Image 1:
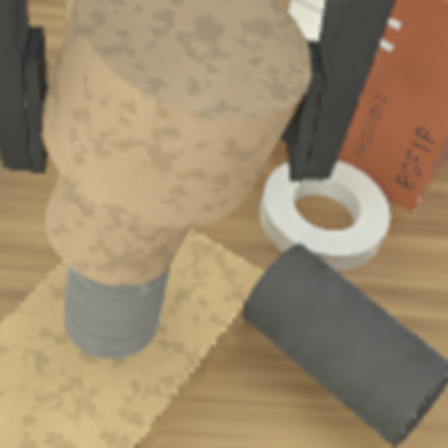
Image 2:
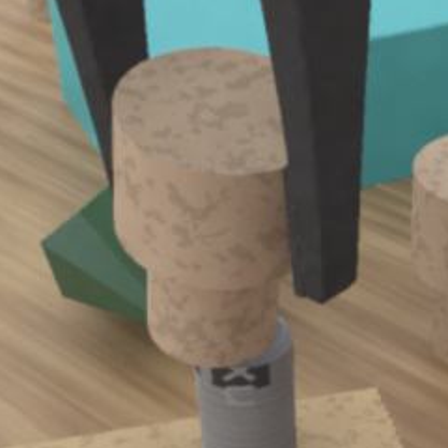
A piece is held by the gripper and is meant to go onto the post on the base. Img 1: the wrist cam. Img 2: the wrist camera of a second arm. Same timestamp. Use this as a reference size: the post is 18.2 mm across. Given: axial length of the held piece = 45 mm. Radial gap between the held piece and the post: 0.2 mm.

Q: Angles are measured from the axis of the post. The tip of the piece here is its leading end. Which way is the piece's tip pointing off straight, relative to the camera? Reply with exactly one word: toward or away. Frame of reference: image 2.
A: away

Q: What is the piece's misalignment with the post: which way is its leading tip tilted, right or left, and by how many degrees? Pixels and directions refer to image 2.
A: Left, 6 degrees

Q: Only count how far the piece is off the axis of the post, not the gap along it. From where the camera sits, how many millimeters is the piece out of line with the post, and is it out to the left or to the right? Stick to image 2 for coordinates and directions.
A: 5.3 mm, to the left

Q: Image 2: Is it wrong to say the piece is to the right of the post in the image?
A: Yes

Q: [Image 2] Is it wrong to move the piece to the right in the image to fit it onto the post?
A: No

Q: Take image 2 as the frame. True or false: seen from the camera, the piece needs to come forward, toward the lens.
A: False

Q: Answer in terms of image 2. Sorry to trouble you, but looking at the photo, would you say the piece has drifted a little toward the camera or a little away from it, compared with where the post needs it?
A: toward
